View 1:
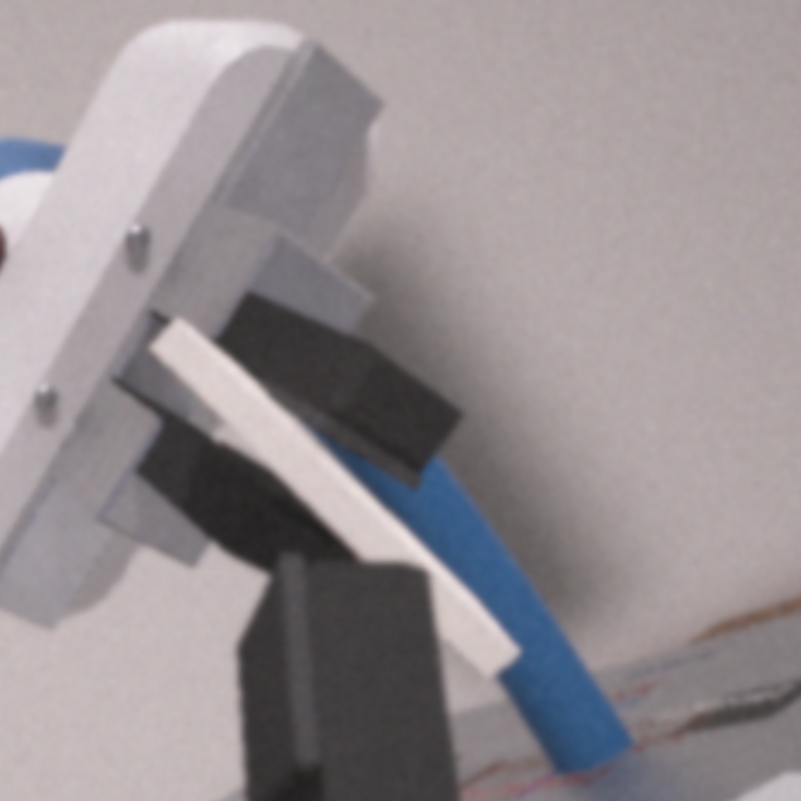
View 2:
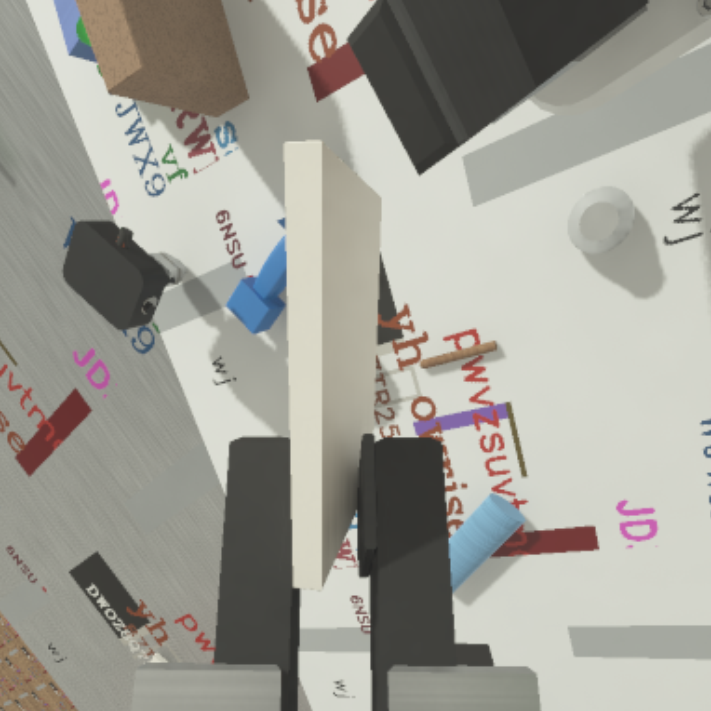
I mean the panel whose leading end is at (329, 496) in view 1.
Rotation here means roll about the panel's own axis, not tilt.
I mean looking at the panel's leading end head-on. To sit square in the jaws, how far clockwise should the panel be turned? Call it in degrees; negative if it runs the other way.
-11.7
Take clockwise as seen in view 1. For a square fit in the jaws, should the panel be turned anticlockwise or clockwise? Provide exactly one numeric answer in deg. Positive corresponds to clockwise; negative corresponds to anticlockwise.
-11.7
